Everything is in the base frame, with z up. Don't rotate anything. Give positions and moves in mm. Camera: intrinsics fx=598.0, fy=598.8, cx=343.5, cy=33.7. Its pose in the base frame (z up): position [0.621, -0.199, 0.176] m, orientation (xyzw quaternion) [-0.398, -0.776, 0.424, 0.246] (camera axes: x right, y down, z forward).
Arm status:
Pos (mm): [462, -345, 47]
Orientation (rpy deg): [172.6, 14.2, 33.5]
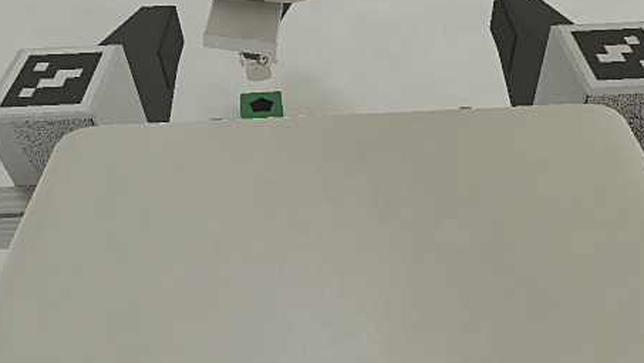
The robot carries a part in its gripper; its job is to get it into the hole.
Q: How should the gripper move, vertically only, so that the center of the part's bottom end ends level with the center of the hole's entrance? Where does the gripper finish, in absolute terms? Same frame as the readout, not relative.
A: [462, -345, 28]
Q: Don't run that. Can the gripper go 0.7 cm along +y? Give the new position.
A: [462, -338, 47]
